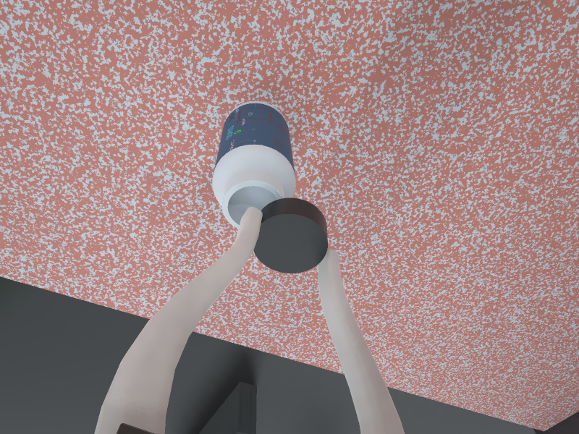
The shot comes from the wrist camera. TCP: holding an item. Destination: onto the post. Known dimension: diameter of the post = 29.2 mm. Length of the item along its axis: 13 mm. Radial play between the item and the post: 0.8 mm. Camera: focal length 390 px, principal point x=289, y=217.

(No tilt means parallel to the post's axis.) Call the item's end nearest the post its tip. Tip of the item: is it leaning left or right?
Right.
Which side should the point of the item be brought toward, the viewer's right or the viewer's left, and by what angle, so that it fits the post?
The viewer's left, 6°
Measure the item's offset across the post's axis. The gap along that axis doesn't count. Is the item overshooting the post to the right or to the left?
right
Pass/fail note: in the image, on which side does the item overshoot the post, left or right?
Right
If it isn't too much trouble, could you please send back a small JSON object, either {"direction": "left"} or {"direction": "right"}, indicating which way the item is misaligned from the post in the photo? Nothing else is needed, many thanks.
{"direction": "right"}
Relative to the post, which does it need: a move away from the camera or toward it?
toward
